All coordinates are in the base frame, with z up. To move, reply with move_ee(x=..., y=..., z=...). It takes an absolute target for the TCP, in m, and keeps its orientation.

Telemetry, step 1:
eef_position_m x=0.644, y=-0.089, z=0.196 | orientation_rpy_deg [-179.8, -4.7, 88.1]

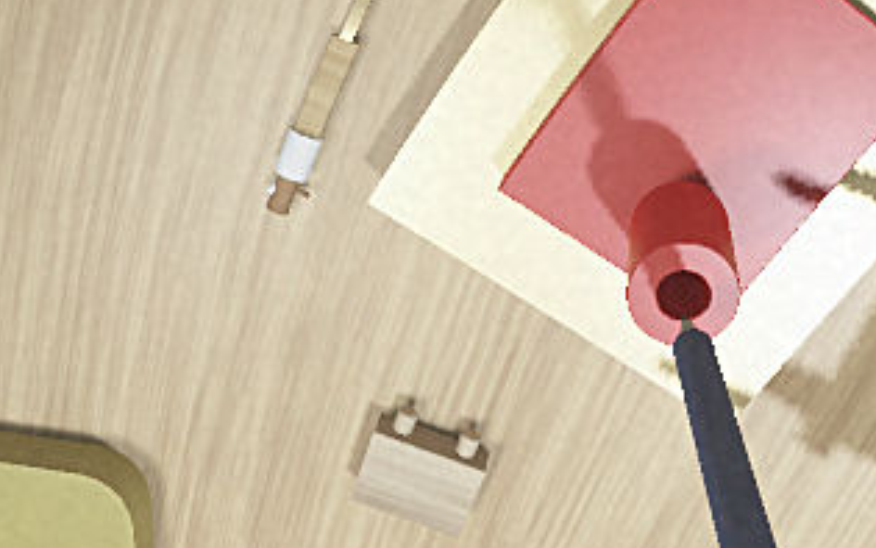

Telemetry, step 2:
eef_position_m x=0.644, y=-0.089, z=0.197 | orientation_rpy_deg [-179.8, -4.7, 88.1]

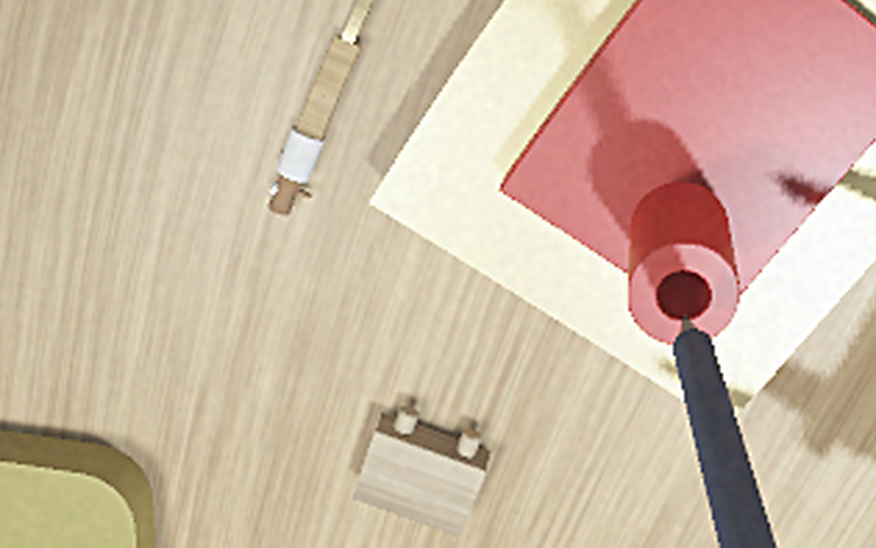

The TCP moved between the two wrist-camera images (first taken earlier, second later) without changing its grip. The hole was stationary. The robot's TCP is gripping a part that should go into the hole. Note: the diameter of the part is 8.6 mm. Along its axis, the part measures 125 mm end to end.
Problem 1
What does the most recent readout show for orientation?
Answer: [-179.8, -4.7, 88.1]

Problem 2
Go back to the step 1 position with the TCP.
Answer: move_ee(x=0.644, y=-0.089, z=0.196)
